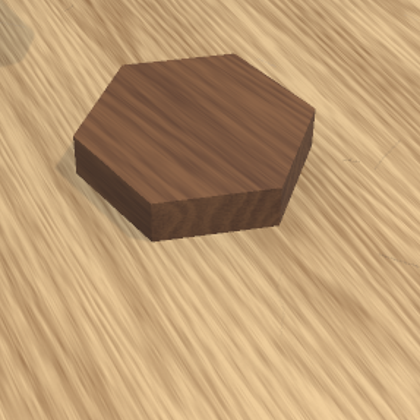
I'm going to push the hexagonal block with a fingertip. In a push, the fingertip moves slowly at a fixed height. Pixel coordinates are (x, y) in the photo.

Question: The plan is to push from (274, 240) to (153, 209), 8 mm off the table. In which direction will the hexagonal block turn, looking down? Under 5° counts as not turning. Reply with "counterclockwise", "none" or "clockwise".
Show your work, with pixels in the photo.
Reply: In the photo, it goes mostly left.
The center of mass is at (196, 140).
The push's line passes below the center of mass.
Pushing left, below the center of mass, turns it clockwise.
Answer: clockwise
